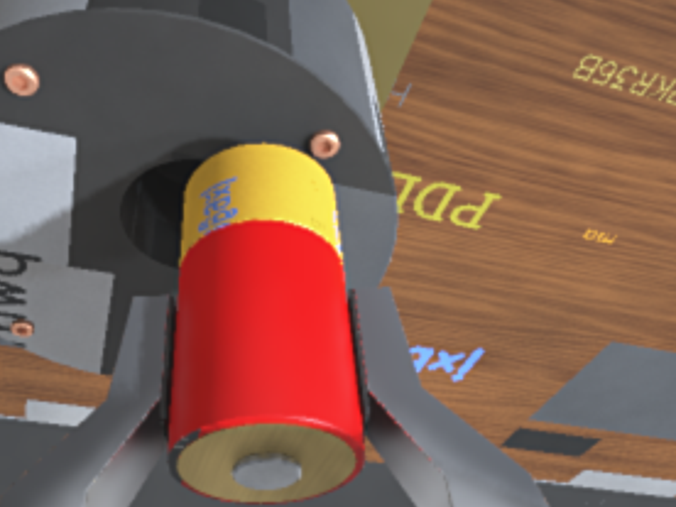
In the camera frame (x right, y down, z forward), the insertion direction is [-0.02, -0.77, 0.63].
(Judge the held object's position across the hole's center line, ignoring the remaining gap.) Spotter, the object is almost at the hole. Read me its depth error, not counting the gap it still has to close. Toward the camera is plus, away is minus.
+11 mm
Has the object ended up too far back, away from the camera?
No
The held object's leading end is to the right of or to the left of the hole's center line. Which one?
Right
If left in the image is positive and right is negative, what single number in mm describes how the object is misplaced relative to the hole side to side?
-11 mm
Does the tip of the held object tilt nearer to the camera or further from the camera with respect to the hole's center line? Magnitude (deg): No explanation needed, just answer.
Nearer, 2°
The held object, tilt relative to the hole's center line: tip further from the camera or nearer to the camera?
Nearer
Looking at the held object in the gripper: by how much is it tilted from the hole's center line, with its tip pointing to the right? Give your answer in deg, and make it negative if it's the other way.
0
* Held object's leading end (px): [259, 202]
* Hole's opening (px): [196, 220]
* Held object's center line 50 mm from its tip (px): [266, 467]
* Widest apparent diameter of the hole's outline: 151 px
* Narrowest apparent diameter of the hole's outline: 111 px
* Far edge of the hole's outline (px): [197, 271]
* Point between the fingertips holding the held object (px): [262, 315]
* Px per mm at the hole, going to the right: 5.3
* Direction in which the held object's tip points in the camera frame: [-0.03, -0.79, 0.61]
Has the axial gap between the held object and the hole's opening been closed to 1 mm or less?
No
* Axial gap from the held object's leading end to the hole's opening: 7 mm
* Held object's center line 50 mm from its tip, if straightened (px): [264, 461]
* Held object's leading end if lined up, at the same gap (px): [194, 245]
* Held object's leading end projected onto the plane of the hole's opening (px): [259, 176]
